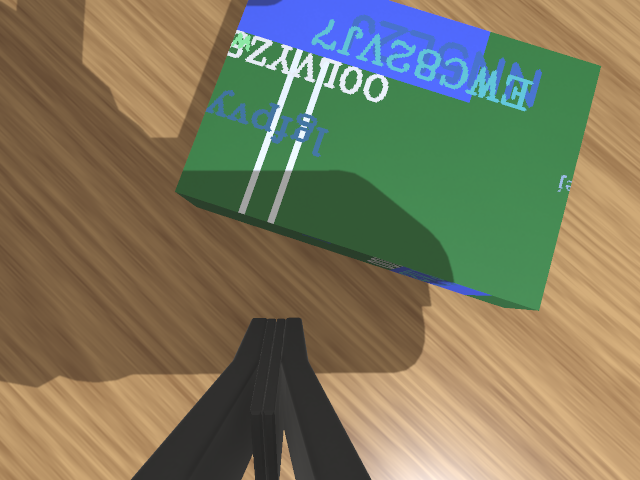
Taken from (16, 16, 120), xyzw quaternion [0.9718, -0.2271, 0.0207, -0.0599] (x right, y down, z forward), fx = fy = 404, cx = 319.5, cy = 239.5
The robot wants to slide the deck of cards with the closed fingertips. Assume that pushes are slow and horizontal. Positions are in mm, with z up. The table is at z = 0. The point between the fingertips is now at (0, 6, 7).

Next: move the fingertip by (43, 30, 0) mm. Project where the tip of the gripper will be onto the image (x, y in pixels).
(366, 187)

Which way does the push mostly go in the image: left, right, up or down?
up

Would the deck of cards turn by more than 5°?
No
